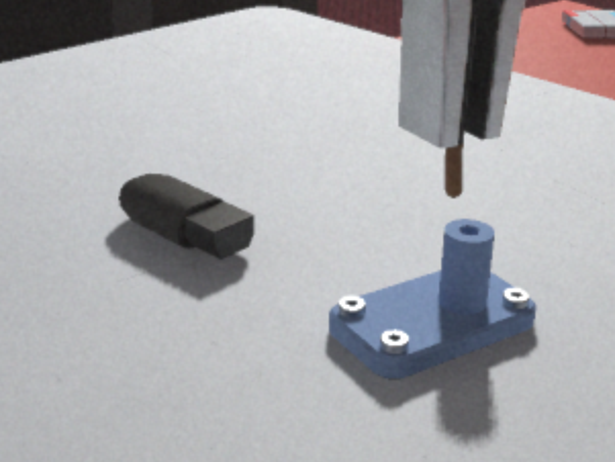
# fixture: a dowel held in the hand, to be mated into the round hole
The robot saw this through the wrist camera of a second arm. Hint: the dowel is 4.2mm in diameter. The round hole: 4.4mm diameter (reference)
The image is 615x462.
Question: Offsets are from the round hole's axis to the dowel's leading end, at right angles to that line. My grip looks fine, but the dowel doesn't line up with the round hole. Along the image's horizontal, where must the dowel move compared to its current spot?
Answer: To the right of it.
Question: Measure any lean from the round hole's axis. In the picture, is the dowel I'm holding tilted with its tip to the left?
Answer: No
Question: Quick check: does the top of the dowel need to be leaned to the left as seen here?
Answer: No.
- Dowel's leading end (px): (453, 196)
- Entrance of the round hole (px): (469, 230)
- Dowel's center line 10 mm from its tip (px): (454, 158)
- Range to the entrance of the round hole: 24.2 cm
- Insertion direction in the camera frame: [-0.07, 0.92, 0.38]
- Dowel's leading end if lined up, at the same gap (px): (473, 192)
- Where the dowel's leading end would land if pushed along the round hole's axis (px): (450, 235)
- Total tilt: 6°
